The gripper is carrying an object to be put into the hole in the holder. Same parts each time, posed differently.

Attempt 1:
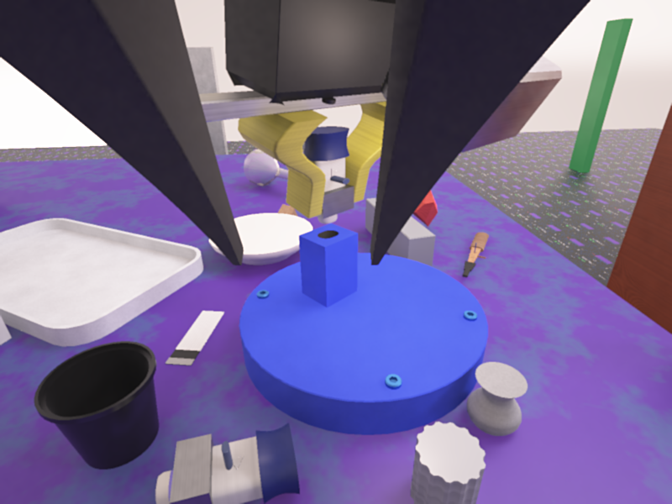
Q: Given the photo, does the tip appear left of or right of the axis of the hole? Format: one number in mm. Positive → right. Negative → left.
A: 0
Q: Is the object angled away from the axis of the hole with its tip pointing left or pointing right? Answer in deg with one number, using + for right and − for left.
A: 0
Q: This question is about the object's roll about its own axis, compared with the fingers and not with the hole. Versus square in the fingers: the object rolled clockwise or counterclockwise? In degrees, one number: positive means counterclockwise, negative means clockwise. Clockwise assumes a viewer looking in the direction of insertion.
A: 0
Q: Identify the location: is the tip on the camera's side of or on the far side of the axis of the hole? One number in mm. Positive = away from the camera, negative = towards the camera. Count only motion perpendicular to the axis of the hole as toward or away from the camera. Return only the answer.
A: 0
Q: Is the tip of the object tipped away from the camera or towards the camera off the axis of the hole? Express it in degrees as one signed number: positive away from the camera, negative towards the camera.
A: 0
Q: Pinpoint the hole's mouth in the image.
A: [328, 234]

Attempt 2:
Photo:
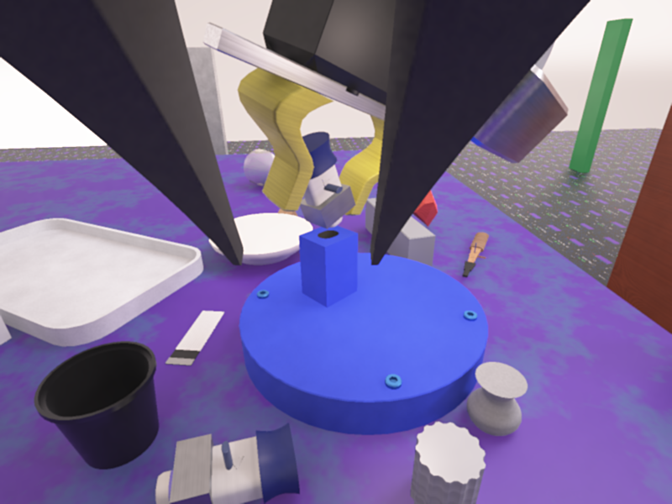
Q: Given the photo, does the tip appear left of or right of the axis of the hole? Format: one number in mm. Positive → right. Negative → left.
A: 3
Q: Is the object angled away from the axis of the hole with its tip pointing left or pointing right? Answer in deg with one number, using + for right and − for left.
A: 16
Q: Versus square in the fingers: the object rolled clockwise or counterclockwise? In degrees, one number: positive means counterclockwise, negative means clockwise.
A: -6
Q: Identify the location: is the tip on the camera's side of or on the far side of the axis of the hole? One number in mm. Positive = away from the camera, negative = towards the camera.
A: 3
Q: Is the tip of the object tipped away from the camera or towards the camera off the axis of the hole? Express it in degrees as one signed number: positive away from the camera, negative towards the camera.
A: 13
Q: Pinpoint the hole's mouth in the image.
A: [328, 234]
